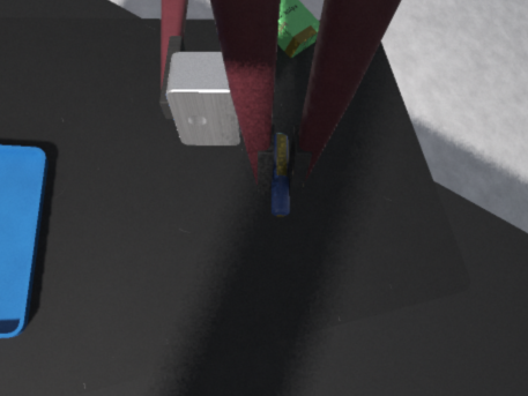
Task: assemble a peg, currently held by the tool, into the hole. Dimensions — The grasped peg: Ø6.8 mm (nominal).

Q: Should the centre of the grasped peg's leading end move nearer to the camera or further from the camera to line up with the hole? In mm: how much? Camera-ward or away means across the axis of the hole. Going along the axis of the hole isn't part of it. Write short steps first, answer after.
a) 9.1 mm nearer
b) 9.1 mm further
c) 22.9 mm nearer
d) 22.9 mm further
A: Tip at [279, 136], hole at [197, 120]
Gap along the axis ≈ 0.2 mm
Pushed straight in, it lands at [279, 135]
Its miss has a component of 11.9 px further from the camera
Scale that way ≈ 1.31 px/mm
Offset = 11.9 / 1.31 = 9.1 mm
So: a
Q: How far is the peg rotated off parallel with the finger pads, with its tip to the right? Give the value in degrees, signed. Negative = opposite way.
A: 0
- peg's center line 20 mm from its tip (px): [280, 180]
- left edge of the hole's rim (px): [188, 120]
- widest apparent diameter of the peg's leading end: 13 px
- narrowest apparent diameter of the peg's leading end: 6 px
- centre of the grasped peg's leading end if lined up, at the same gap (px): [197, 120]
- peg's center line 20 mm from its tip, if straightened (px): [280, 180]
